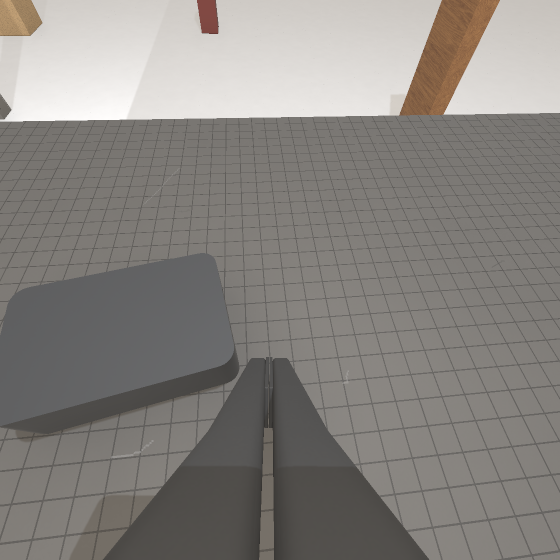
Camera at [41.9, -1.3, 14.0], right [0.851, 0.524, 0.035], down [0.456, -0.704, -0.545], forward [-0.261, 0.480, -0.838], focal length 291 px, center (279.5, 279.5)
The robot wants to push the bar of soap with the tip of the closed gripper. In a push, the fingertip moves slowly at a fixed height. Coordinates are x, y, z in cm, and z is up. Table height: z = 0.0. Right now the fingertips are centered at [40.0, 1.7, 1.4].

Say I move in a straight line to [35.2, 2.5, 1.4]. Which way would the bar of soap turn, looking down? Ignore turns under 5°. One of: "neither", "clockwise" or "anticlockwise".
anticlockwise

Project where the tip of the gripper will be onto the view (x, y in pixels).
[194, 304]
